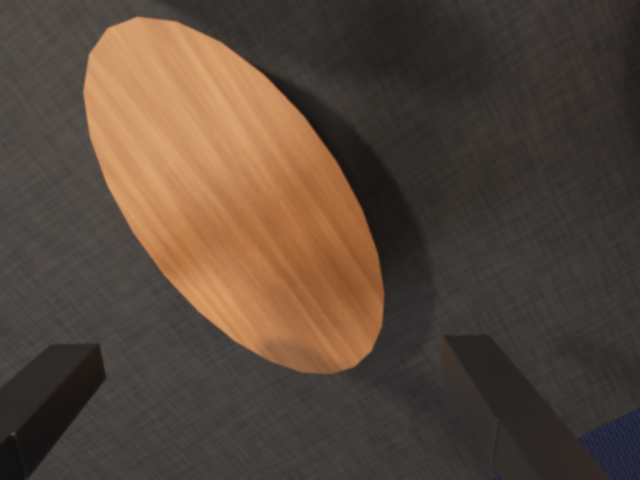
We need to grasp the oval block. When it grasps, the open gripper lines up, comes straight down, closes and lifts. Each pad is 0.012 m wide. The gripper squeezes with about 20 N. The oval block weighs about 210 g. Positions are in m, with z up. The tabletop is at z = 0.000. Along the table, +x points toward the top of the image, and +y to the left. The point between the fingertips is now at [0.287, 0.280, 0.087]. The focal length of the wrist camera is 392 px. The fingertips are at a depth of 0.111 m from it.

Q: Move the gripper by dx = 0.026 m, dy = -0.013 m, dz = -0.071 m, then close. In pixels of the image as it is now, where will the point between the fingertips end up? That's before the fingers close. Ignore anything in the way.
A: [313, 210]

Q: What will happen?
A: A finger hits the oval block on the way in.

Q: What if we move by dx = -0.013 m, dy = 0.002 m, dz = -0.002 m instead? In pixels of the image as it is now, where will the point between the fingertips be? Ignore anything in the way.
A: [270, 391]

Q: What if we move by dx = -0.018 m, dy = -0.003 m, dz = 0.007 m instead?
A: [286, 429]

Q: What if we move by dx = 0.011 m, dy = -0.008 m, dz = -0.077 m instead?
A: [302, 239]

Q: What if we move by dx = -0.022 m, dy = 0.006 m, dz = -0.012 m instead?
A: [261, 394]
